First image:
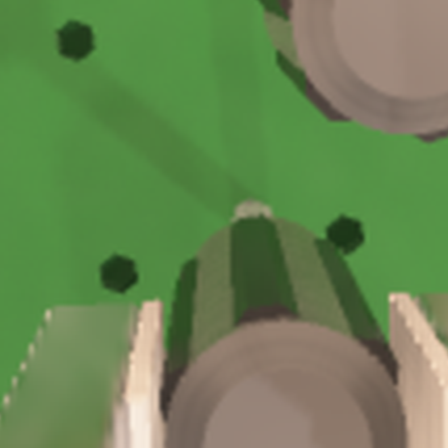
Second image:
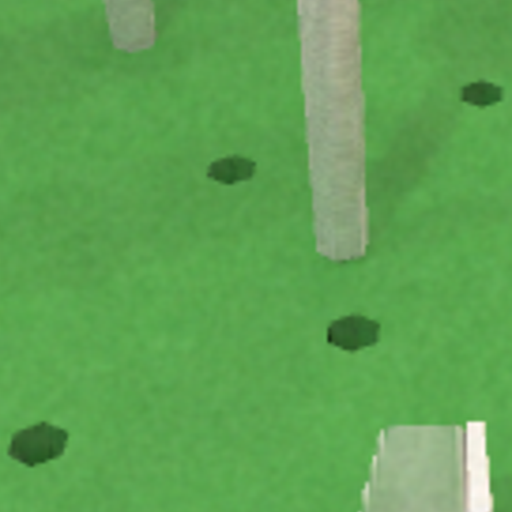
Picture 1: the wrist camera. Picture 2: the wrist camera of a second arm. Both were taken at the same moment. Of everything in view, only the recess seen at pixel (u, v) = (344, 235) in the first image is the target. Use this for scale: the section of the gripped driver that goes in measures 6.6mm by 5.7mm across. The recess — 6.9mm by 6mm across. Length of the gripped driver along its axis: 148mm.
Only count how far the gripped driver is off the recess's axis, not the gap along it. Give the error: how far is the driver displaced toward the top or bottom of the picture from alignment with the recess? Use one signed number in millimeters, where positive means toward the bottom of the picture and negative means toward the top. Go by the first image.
-3 mm

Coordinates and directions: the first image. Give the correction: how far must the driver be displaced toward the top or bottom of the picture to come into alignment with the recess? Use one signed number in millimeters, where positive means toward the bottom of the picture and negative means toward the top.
+3 mm

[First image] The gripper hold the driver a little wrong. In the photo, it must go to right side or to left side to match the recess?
Right side

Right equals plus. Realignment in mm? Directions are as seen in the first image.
15 mm

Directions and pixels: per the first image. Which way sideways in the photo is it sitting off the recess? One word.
left
